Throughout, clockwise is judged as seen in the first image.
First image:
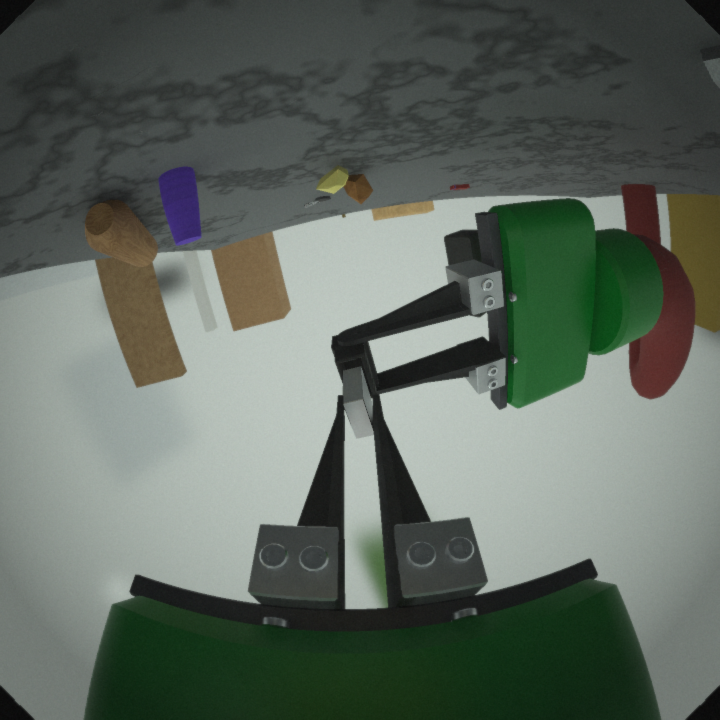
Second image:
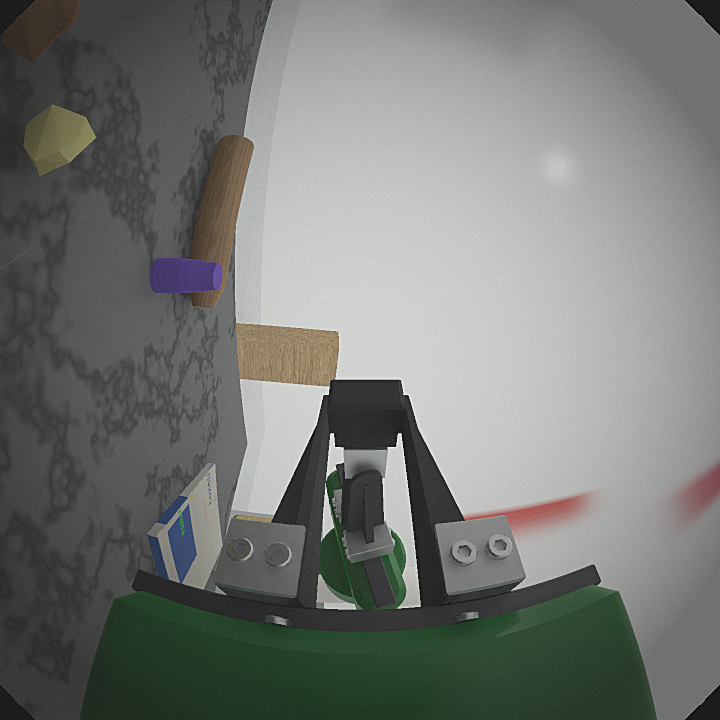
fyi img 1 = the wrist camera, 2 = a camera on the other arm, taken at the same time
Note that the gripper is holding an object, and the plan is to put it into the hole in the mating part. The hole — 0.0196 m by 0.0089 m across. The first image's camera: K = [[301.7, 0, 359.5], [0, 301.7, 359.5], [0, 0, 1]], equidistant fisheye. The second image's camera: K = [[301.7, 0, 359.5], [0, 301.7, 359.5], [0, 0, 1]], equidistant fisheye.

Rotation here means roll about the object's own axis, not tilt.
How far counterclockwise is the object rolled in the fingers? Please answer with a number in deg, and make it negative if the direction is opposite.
15

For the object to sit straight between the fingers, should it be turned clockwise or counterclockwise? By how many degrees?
clockwise, 15 degrees
